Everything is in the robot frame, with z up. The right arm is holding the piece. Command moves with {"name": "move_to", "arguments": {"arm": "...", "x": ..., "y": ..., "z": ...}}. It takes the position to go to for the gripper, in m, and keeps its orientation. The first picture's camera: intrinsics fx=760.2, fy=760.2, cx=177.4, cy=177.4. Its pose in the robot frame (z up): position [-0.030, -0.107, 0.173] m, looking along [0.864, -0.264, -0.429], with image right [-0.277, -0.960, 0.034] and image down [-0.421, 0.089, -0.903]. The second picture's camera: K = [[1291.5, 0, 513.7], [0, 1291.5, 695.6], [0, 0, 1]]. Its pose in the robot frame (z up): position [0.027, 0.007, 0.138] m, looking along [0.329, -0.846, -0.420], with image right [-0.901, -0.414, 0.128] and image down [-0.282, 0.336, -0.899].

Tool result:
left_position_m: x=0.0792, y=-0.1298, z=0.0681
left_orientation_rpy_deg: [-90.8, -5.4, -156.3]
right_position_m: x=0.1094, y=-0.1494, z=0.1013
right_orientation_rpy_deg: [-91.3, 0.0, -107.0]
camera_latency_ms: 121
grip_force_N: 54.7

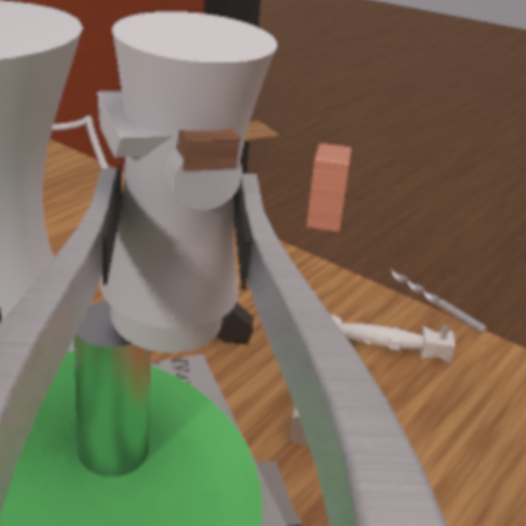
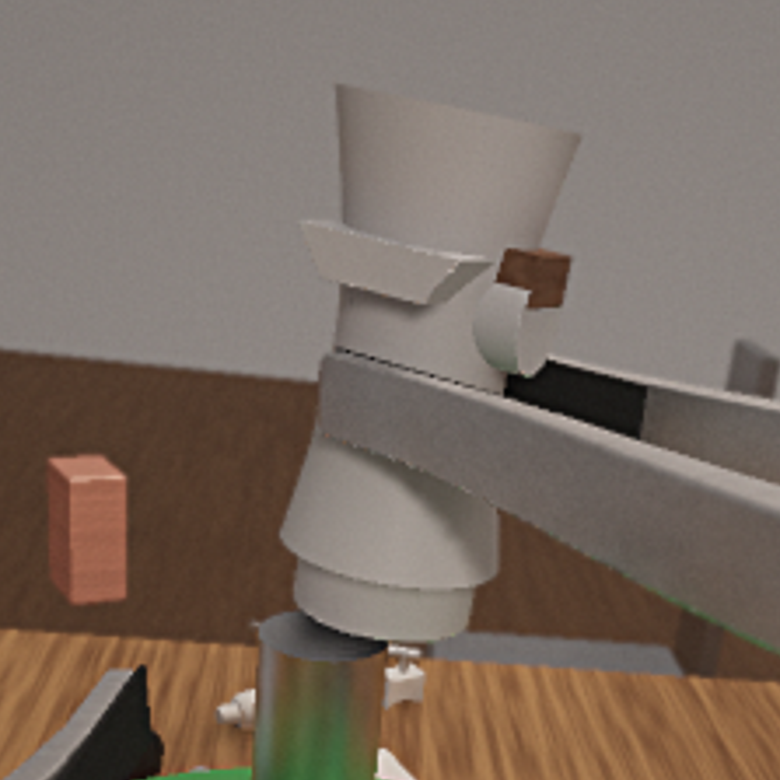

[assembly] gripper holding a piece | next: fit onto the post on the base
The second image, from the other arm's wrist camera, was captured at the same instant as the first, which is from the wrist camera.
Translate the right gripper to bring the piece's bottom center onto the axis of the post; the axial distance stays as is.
{"name": "move_to", "arguments": {"arm": "right", "x": 0.1114, "y": -0.1373, "z": 0.1013}}
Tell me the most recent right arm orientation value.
[-91.3, 0.0, -107.0]
